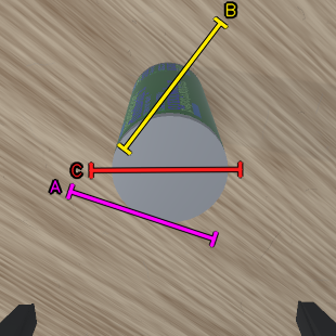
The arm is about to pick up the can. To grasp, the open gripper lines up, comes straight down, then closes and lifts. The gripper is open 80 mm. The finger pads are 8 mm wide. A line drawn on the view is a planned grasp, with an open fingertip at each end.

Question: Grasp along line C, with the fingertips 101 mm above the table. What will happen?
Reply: It's held firmly, and lifts cleanly.
